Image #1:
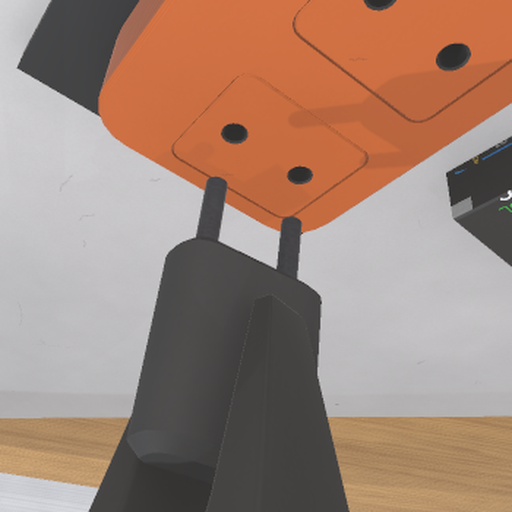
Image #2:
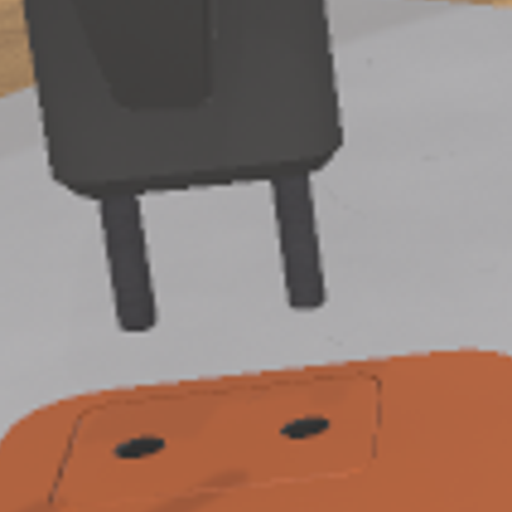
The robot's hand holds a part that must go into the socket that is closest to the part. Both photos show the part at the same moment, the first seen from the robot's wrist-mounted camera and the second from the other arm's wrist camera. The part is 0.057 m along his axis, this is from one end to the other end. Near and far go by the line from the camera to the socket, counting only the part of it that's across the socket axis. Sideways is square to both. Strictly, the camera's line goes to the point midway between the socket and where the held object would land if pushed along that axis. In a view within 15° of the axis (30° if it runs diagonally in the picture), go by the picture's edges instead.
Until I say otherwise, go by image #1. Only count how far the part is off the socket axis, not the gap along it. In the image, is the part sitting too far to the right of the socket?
No
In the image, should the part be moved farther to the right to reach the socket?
Yes
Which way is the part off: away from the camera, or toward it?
toward
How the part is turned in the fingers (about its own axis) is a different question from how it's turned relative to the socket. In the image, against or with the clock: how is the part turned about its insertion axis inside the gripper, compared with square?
against the clock
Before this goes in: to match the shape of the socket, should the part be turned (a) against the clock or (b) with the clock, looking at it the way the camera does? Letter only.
b
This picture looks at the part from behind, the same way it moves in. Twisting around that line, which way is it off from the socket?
Counterclockwise.
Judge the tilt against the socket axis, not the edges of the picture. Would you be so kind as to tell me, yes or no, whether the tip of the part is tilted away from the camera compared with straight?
No
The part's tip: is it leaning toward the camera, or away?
toward
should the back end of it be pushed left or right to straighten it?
right
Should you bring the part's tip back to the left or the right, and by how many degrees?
The left, 2.3°
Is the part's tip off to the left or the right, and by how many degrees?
The right, 2.3°
